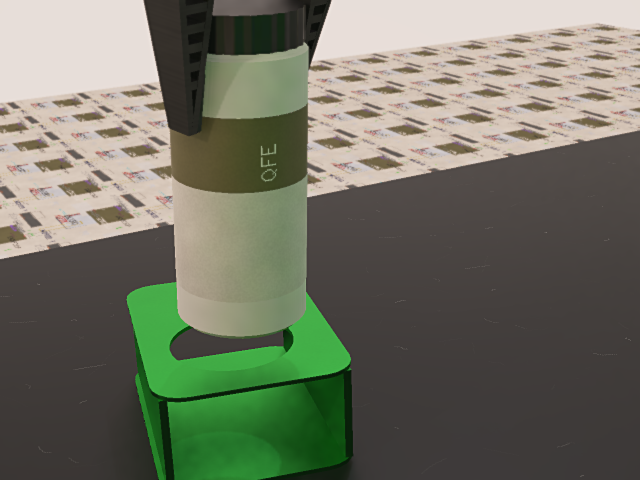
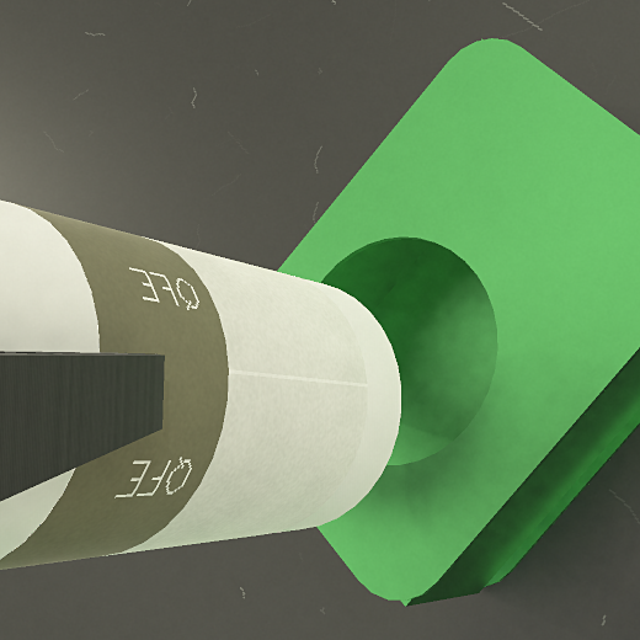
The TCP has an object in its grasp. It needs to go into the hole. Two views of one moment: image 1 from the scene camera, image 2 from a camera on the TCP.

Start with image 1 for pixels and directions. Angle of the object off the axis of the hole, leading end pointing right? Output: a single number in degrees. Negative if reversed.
-2

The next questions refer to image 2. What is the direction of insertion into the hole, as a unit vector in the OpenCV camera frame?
[0.44, 0.27, 0.86]

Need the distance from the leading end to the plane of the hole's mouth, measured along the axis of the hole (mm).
19

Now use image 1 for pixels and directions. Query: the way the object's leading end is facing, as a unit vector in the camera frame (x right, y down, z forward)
[-0.01, 0.92, 0.38]

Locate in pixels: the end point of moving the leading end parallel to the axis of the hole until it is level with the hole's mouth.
(245, 358)

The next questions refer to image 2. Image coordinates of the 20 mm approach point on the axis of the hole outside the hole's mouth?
(343, 333)

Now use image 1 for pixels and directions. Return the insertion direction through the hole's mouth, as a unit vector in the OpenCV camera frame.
[0.03, 0.93, 0.35]

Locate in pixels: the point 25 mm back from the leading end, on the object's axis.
(241, 247)

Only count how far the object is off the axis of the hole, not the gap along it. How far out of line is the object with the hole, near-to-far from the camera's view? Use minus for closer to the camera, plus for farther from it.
-15 mm

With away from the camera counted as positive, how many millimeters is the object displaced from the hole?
-15 mm

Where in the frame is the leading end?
(242, 311)

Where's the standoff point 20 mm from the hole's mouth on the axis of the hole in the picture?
(228, 293)

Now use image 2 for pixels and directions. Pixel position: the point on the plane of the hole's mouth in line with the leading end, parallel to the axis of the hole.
(349, 411)

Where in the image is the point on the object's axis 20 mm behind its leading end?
(237, 398)

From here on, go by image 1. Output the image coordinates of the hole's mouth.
(231, 341)

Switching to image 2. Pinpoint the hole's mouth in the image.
(391, 347)

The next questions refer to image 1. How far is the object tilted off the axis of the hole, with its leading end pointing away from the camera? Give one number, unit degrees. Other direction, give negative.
2

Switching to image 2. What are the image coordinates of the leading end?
(299, 402)

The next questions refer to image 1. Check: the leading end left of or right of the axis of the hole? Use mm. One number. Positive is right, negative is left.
5

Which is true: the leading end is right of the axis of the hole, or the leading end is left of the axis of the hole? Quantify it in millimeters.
5 mm right
